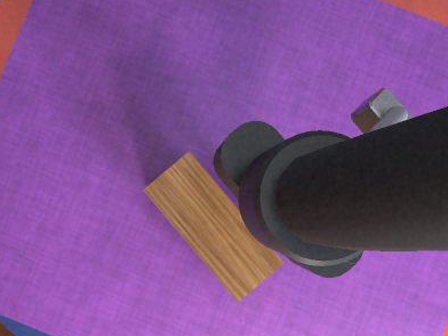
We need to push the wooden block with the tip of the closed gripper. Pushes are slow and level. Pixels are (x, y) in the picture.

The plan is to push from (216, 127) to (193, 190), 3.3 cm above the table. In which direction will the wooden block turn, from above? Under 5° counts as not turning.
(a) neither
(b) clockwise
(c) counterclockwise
c
